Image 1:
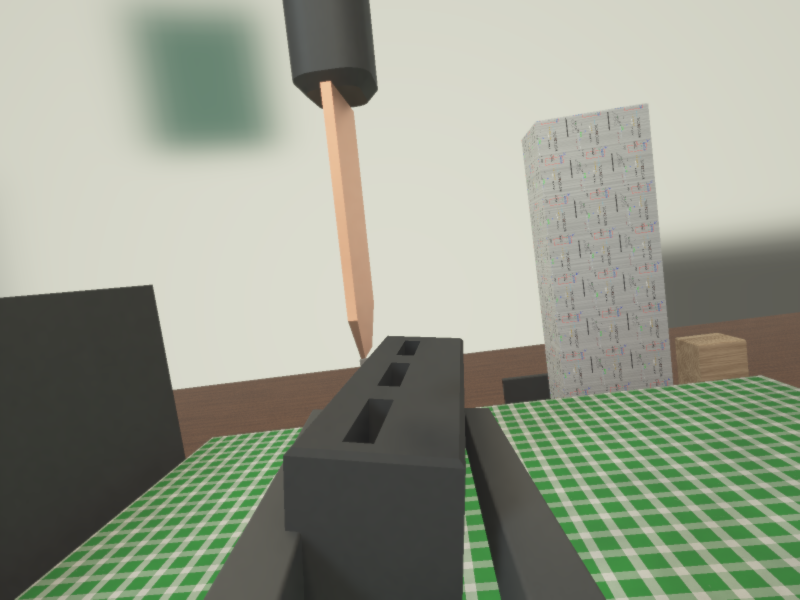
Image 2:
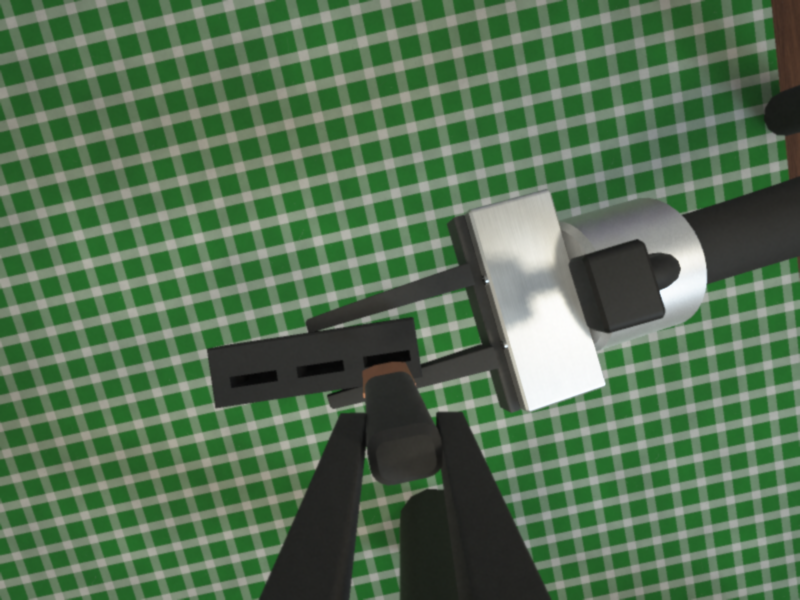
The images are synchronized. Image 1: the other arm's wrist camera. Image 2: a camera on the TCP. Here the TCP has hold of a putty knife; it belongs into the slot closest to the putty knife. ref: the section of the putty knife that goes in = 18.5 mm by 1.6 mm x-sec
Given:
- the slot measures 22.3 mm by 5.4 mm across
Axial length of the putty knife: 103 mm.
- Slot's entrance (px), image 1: (371, 418)
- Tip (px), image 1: (366, 352)
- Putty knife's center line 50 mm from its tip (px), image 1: (335, 68)
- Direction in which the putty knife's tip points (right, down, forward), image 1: [0.10, 0.98, 0.16]
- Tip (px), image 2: (383, 364)
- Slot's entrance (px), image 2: (387, 358)
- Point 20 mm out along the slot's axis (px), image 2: (386, 363)
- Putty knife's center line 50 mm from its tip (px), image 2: (390, 394)
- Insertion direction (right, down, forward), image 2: [0.00, 0.01, 1.00]
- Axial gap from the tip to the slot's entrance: 12.1 mm
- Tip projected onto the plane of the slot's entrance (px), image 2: (383, 361)
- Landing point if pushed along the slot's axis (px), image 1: (367, 414)

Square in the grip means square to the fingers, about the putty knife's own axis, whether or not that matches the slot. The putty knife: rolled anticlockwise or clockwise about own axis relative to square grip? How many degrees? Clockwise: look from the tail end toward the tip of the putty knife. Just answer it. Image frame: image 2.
Anticlockwise, 9.7°

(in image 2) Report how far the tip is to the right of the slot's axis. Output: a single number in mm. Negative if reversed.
-1.5

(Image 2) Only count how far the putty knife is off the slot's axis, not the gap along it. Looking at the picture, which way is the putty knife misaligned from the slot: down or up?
Down

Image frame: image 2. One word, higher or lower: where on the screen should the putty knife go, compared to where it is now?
higher

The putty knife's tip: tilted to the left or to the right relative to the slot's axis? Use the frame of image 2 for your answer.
Left

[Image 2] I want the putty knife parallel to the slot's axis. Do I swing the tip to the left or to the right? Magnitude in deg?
Right, 3.9°

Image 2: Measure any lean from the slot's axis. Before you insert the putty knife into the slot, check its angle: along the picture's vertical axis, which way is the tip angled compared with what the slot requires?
Up

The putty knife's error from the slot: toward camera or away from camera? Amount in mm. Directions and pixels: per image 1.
Away from camera, 1.8 mm.

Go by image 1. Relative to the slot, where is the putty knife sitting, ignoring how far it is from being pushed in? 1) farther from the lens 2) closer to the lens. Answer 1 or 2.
1

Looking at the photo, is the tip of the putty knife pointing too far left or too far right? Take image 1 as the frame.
It's pointing too far right.

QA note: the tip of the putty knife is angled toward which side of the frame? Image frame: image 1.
Right
